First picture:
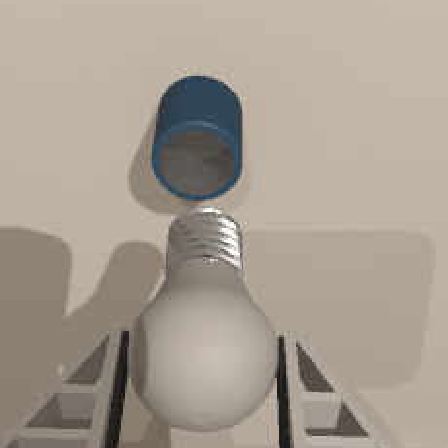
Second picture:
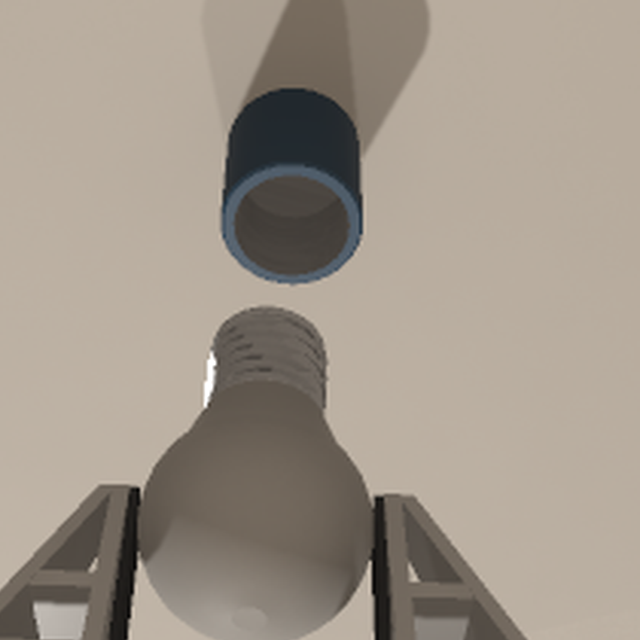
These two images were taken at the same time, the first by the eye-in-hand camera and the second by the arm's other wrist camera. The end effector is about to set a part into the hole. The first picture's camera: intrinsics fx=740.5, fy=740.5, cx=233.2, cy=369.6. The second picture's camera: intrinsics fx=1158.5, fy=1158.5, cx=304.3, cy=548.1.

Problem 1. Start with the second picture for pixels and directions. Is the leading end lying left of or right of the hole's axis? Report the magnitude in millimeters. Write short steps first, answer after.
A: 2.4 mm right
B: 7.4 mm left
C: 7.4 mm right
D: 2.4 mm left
Leading end at (269, 351), hole at (291, 227)
Gap along the axis ≈ 24.6 mm
Pushed straight in, it lands at (273, 231)
Its miss has a component of 17.8 px left
Scale that way ≈ 7.56 px/mm
Offset = 17.8 / 7.56 = 2.4 mm
So: D
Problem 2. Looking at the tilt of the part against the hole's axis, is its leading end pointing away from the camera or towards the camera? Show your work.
If it were straight, the part would be seen about 40° from end-on
It's seen about 38° from end-on
Its rear end leans 40 - 38 = 2° towards the camera, so its leading end points away from the camera
So: Away
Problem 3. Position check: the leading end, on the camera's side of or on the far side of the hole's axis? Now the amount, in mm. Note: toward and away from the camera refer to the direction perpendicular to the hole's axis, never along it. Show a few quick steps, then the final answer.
The second picture: leading end at (269, 351), hole at (291, 227)
The first picture: leading end at (204, 235), hole at (196, 163)
Let g be the gap along the axis, d the offset away from the second picture's camera, and s the offset to the right in the second picture
s ≈ -2.4 mm
In the second picture it looks 14.3 mm out along the axis: 0.56 g + 0.83 d + 0.01 s = 14.3
In the first picture it looks 12.6 mm out along the axis: 0.55 g - 0.84 d + 0.05 s = 12.6
Solving: g = 24.4 mm, d = 0.8 mm
So: 0.8 mm to the far side
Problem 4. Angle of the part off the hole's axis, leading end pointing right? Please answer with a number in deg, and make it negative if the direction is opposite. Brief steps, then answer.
Leading end at (269, 351)
30 mm back along its center line: (255, 534)
If it were straight, that would be at (261, 542)
The difference has a component of 6.0 px left
At about 9.86 px/mm, that's 6.0 / 9.86 = 0.6 mm
Its rear end leans asin(0.6 / 30) = 1° that way, so its leading end points right
So: +1
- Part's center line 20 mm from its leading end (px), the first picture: (203, 314)
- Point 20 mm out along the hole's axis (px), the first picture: (192, 223)
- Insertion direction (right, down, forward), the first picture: [0.00, -0.75, 0.66]
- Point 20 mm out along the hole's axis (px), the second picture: (289, 322)
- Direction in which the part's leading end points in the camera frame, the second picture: [0.02, -0.73, 0.68]
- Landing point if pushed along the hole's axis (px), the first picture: (208, 160)
